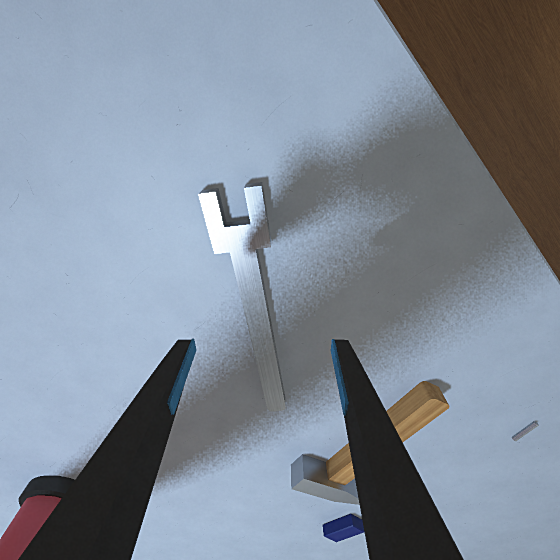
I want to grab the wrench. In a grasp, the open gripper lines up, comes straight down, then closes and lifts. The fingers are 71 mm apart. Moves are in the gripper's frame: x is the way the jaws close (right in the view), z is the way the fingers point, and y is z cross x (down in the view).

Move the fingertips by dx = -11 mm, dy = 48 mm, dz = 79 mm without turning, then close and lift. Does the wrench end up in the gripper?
Yes
